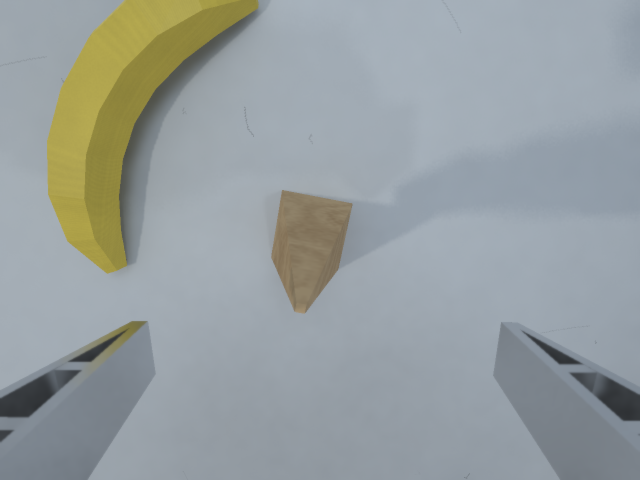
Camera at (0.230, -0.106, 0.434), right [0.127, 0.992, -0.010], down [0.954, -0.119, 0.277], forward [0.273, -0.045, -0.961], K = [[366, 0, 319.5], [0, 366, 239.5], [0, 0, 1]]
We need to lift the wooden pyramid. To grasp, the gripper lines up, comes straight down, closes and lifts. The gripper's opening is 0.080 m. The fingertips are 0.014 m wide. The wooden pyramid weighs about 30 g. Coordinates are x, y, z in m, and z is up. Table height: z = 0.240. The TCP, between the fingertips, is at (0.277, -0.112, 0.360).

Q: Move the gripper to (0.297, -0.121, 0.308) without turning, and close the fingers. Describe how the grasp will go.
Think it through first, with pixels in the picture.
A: Open fingertips: (202, 321) and (411, 321)
Their height above the table: 0.068 m
Way in: clear.
Between the pads: nothing. They close 0.004 m to the side of it.
Answer: The fingers miss it, and close on air.
